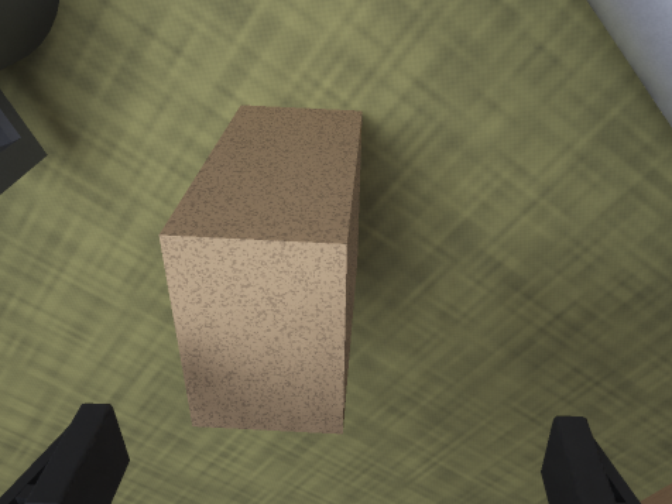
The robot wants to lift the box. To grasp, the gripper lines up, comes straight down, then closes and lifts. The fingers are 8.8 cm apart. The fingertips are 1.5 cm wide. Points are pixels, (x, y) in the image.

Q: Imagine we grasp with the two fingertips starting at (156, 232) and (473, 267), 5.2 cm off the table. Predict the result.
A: It's held firmly, and lifts cleanly.
